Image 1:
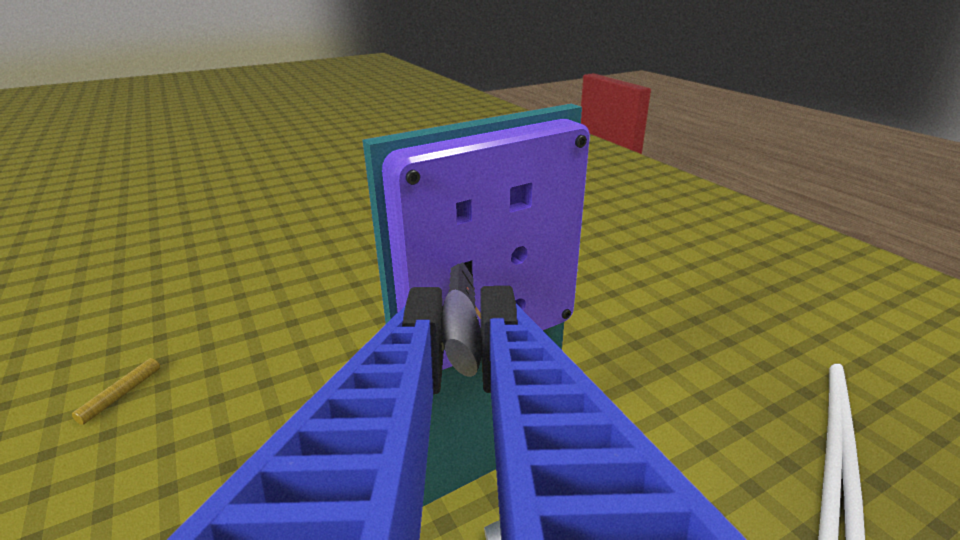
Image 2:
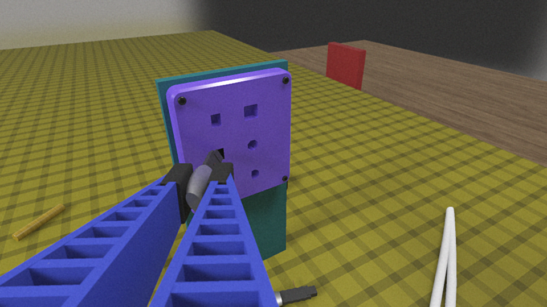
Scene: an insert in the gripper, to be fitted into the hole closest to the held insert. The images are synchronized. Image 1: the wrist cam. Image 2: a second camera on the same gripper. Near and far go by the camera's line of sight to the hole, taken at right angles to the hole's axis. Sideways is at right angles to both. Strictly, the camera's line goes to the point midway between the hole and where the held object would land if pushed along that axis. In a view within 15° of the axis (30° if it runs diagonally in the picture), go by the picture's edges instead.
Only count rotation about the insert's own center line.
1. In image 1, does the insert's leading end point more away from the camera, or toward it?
away
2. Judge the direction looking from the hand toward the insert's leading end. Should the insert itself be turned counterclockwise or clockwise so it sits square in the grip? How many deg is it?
clockwise, 30.1°
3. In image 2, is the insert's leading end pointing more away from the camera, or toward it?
away
